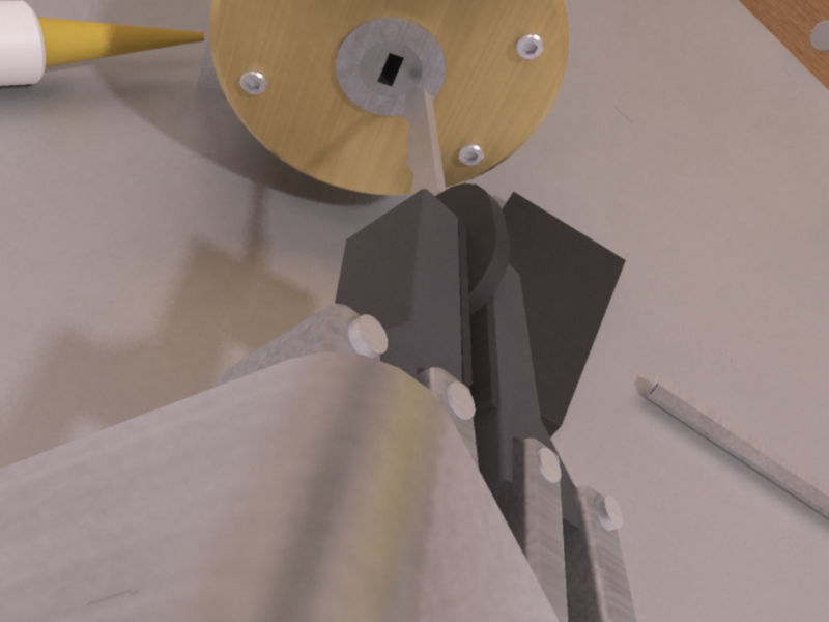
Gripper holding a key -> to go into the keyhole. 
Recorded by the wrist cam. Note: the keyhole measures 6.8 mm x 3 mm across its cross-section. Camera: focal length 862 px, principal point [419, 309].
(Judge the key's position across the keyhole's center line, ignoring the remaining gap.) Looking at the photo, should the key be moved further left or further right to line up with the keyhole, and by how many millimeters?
Further left, 4.7 mm
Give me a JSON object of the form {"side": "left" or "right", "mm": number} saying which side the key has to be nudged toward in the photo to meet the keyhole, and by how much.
{"side": "left", "mm": 4.7}
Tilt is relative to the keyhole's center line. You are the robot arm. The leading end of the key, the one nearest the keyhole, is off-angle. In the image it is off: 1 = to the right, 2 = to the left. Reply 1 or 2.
2
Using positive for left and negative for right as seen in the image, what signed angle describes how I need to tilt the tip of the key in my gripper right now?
-5°
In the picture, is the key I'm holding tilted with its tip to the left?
Yes
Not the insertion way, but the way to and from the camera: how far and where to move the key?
2.8 mm closer to the camera
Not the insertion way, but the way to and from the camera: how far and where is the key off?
2.8 mm too far from the camera
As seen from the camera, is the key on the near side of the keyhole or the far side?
far
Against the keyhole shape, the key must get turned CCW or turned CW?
CCW
